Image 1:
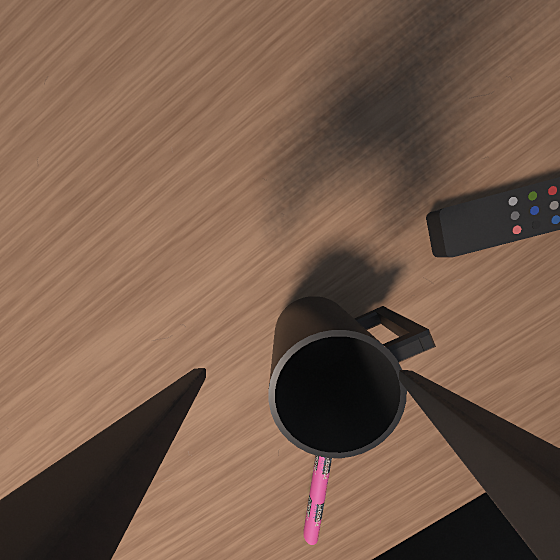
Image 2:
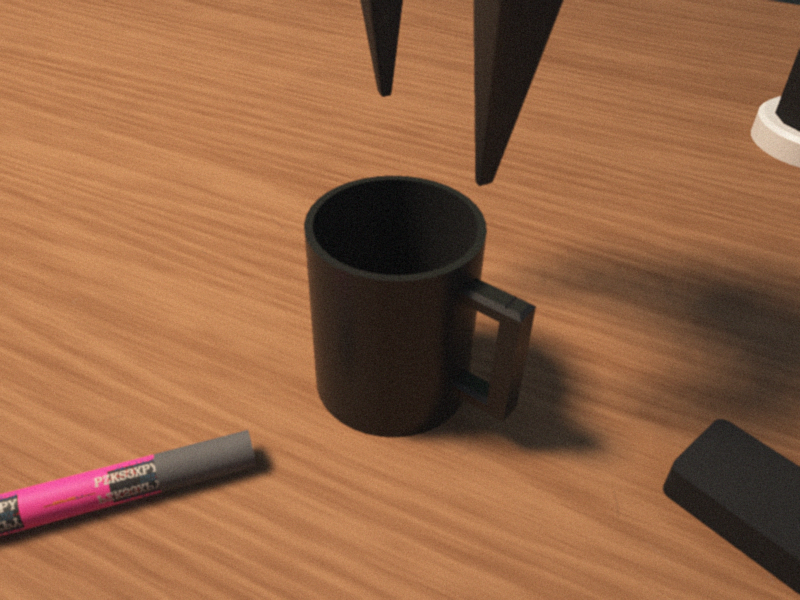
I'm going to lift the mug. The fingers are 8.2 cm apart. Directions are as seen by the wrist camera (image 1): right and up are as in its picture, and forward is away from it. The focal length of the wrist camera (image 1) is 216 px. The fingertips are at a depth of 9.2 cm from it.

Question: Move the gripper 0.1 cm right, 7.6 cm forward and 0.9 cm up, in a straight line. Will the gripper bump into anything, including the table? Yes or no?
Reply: Yes

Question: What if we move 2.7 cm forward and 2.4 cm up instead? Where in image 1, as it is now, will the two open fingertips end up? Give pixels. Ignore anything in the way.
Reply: (222, 308) and (371, 308)

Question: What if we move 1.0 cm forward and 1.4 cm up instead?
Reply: (212, 333) and (387, 335)

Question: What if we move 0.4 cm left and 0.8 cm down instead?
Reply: (197, 392) and (390, 394)
